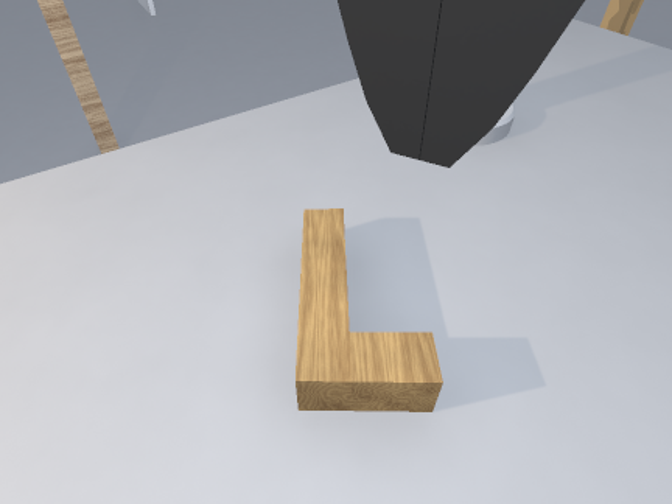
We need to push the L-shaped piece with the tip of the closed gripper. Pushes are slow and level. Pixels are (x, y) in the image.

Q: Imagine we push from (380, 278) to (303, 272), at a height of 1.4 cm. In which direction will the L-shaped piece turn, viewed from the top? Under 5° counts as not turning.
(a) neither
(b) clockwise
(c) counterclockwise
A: c
